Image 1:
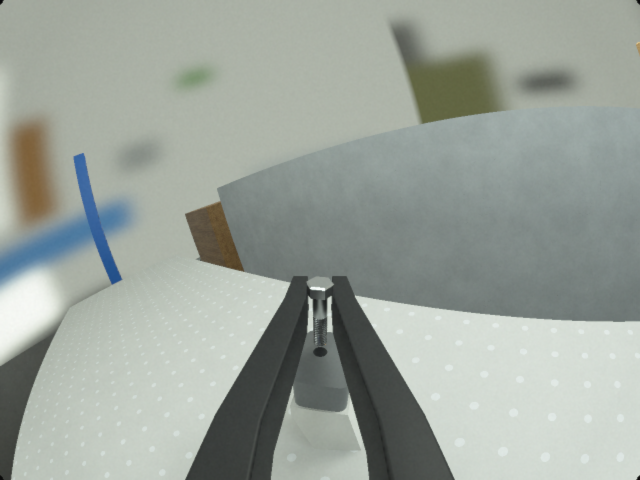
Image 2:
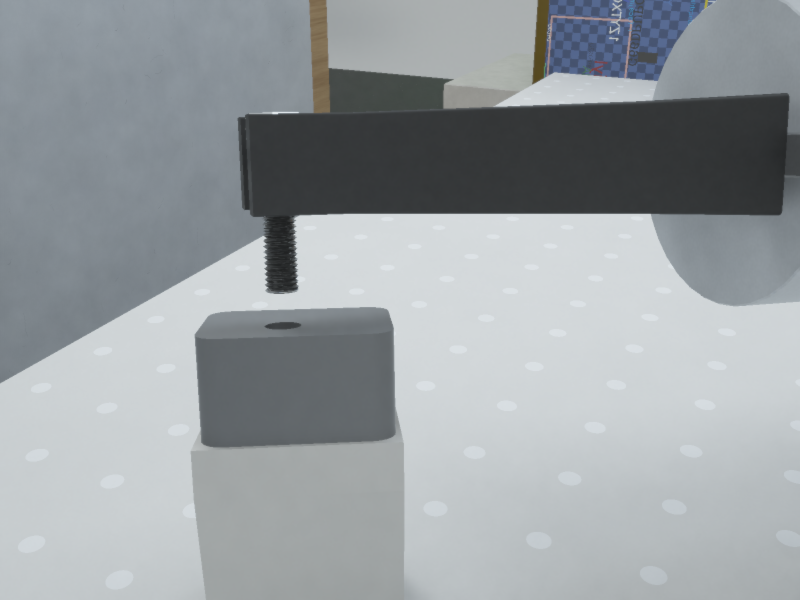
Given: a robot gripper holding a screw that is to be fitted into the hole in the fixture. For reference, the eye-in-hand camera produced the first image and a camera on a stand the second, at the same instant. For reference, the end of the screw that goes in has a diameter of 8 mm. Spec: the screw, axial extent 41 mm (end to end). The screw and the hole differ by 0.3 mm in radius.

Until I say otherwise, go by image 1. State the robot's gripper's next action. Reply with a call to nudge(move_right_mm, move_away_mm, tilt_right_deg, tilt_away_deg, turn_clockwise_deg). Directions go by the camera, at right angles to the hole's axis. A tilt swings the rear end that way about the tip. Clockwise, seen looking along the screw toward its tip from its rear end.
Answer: nudge(0.0, 0.1, 0, 0, 0)

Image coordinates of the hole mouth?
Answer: (320, 351)

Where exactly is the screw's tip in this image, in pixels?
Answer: (320, 342)

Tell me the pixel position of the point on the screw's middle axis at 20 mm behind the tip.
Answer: (320, 315)

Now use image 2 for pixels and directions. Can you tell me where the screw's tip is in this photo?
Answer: (282, 291)

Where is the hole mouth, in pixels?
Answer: (283, 325)

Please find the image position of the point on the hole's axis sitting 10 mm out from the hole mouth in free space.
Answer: (281, 283)

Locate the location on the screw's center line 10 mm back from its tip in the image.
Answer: (280, 248)

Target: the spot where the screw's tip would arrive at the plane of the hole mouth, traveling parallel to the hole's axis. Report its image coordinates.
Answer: (283, 325)

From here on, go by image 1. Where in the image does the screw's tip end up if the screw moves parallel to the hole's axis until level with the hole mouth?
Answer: (320, 352)
